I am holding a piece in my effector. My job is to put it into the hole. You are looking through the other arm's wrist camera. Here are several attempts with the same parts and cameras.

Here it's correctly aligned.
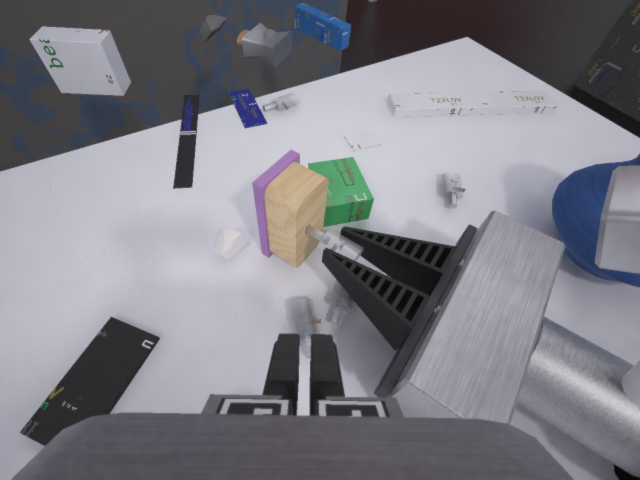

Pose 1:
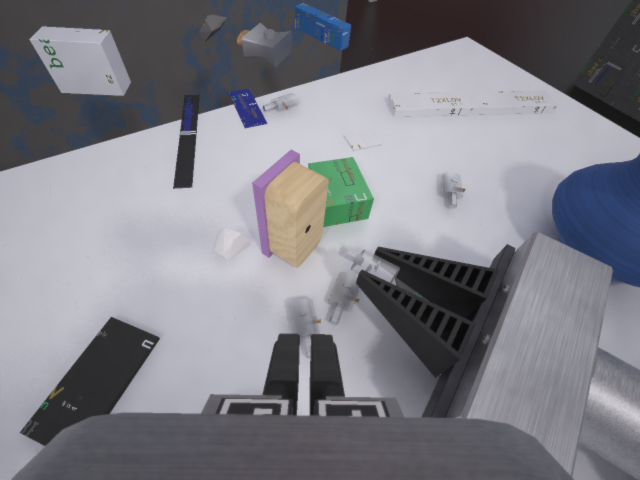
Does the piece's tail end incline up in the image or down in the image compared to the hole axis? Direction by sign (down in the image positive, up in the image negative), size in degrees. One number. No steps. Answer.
-3
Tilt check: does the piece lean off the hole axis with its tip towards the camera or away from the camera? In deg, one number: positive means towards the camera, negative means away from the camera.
-5
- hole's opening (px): (307, 228)
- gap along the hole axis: 26.0 mm

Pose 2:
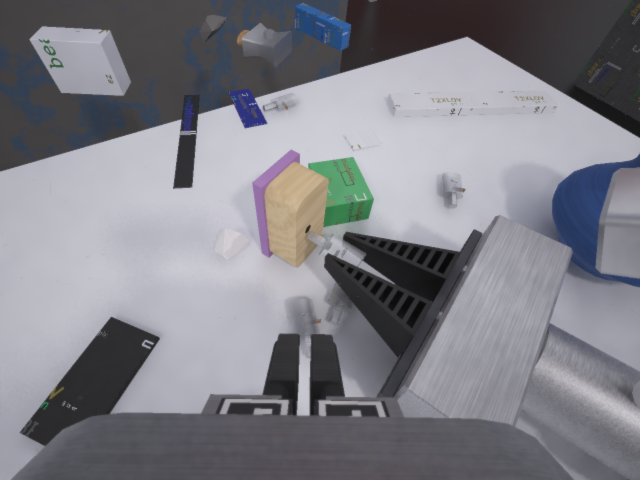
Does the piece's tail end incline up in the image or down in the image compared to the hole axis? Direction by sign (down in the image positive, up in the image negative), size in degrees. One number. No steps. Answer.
0
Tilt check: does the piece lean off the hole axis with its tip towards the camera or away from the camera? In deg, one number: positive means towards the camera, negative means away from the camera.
3
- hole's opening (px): (307, 228)
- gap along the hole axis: 3.3 mm

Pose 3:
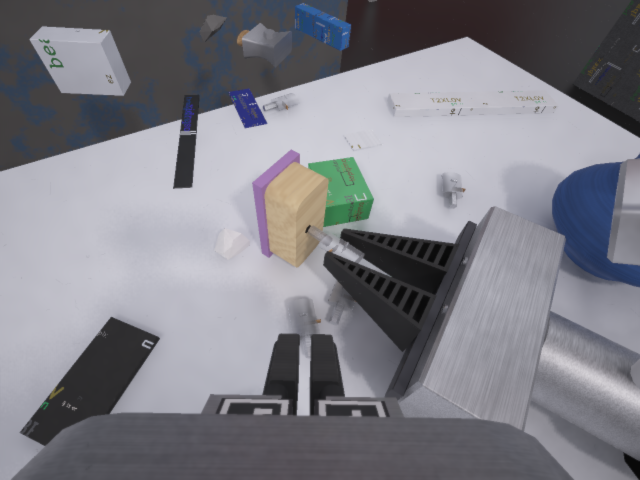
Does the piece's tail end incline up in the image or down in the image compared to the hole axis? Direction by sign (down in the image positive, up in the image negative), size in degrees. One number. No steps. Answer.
3
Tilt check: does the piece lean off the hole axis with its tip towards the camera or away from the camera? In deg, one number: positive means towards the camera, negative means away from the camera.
-2
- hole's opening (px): (307, 228)
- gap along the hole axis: 2.1 mm

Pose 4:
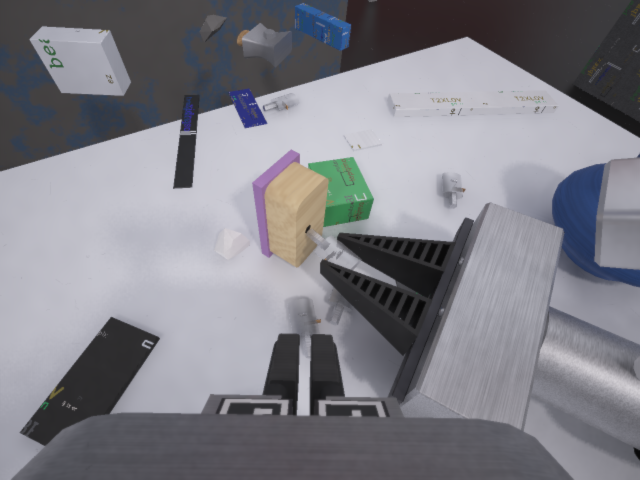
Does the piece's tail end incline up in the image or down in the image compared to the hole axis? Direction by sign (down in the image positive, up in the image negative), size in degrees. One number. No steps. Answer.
9
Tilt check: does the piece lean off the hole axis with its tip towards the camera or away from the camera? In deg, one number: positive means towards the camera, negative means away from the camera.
-1
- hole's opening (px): (307, 228)
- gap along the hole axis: 2.0 mm

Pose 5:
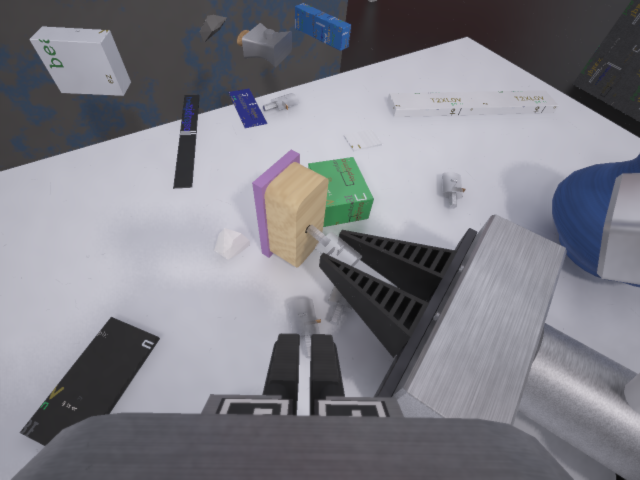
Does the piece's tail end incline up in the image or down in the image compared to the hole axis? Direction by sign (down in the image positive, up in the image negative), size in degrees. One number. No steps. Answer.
9
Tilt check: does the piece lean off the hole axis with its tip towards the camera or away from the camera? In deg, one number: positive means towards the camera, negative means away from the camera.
-2
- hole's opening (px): (307, 228)
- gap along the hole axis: 1.4 mm

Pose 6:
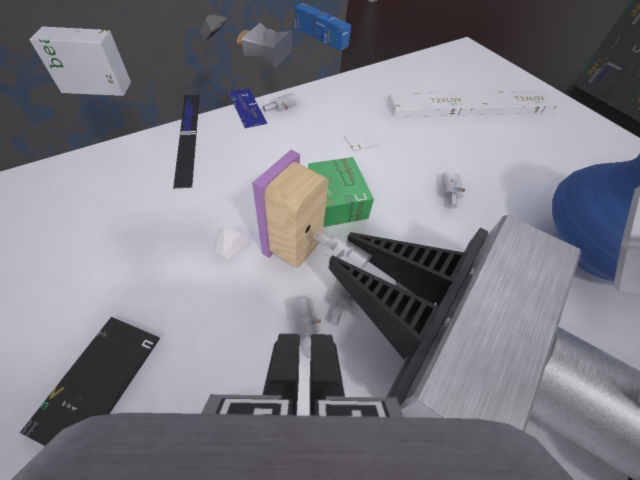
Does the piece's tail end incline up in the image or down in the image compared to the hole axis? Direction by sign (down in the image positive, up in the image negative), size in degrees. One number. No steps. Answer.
2
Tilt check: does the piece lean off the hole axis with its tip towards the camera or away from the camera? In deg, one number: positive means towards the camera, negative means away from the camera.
-1
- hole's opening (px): (307, 228)
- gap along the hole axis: 6.7 mm

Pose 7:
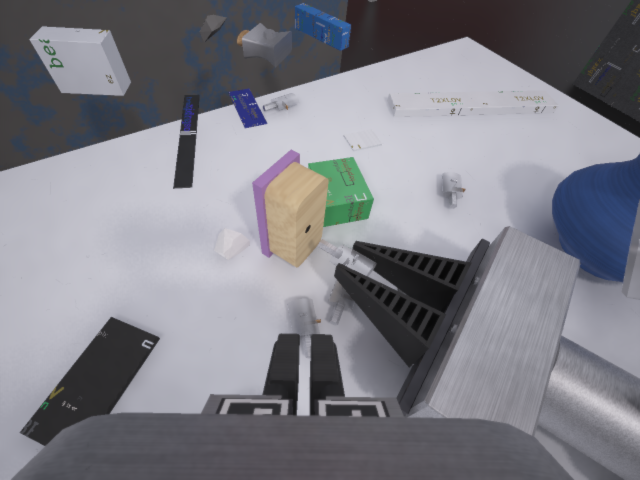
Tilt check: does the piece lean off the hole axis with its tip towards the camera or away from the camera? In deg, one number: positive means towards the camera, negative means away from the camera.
-2
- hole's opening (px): (307, 228)
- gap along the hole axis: 11.6 mm
